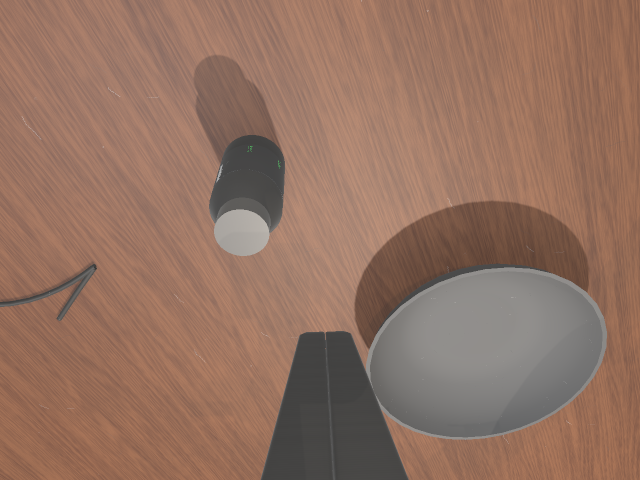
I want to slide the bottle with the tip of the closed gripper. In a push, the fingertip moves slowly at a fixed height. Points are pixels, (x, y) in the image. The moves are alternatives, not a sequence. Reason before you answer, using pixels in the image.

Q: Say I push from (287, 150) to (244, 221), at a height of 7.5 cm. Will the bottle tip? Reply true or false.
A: Center of mass: (249, 191)
The push is 7.5 cm up, and the edge of the base is 2.0 cm past the center of mass.
Tipping takes table friction over about 0.3, and most tables have more.
Answer: true

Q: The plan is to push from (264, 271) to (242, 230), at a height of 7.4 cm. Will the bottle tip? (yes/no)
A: Center of mass: (249, 191)
The push is 7.4 cm up, and the edge of the base is 2.0 cm past the center of mass.
Tipping takes table friction over about 0.3, and most tables have more.
Answer: yes

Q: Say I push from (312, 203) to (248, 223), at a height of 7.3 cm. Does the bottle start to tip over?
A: Center of mass: (249, 191)
The push is 7.3 cm up, and the edge of the base is 2.0 cm past the center of mass.
Tipping takes table friction over about 0.3, and most tables have more.
Answer: Yes

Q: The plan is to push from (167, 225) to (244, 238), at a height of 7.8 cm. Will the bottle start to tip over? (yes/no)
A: Center of mass: (249, 191)
The push is 7.8 cm up, and the edge of the base is 2.0 cm past the center of mass.
Tipping takes table friction over about 0.3, and most tables have more.
Answer: yes
